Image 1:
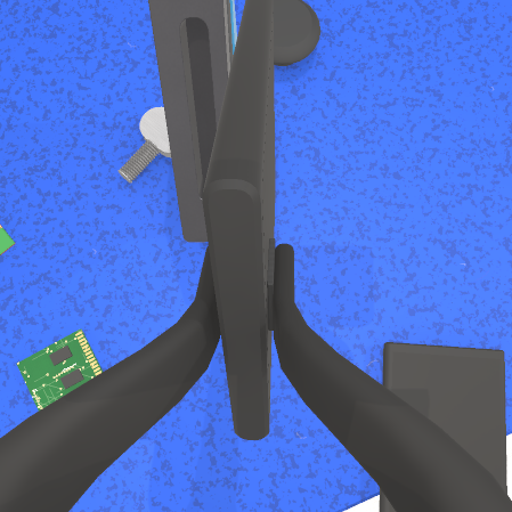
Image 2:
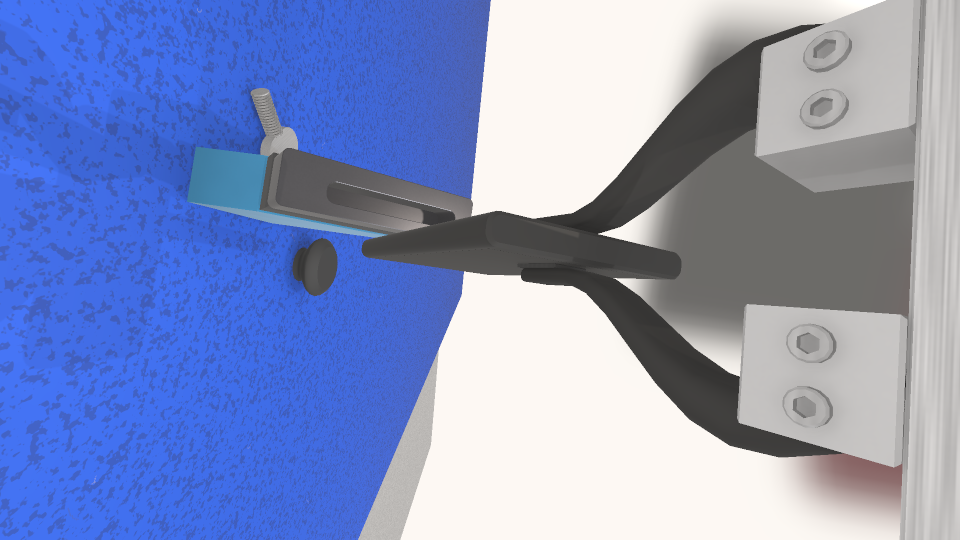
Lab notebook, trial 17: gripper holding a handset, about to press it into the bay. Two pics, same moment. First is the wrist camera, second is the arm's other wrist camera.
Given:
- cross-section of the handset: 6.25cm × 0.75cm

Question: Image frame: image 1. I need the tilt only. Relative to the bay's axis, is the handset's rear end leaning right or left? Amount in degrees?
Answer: left, 2°
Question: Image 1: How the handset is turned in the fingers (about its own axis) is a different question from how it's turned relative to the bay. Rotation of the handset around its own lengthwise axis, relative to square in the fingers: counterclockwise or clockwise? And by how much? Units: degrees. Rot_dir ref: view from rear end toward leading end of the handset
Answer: 0°
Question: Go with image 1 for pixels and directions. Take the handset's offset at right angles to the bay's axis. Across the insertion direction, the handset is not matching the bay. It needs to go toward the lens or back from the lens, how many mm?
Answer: Back from the lens, 14.4 mm.
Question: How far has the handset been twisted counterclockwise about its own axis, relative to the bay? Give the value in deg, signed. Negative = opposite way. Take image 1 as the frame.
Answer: 0
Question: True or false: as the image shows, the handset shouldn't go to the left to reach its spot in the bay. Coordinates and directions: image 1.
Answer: False
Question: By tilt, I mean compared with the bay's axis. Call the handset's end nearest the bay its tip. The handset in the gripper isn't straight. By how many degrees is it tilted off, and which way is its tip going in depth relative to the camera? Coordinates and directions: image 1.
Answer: 6°, tip toward the camera
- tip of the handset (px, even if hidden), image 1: [262, 106]
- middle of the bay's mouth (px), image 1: [202, 120]
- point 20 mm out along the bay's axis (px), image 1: [197, 140]
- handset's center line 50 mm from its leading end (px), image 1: [255, 193]
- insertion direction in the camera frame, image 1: [-0.01, -0.63, 0.77]
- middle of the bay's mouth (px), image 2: [397, 207]
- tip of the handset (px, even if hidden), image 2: [432, 258]
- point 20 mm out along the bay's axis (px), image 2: [416, 204]
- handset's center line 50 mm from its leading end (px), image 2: [493, 255]
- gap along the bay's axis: 21.4 mm
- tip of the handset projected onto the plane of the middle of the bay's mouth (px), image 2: [410, 256]
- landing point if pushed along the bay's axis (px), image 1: [261, 87]
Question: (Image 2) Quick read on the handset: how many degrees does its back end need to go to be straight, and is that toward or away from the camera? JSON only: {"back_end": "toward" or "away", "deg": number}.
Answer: {"back_end": "away", "deg": 5}
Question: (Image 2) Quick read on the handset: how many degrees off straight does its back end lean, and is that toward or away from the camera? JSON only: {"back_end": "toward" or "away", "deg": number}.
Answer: {"back_end": "toward", "deg": 5}
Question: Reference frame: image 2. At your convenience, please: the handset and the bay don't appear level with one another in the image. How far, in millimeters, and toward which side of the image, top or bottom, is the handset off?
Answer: Toward the bottom, 23.2 mm
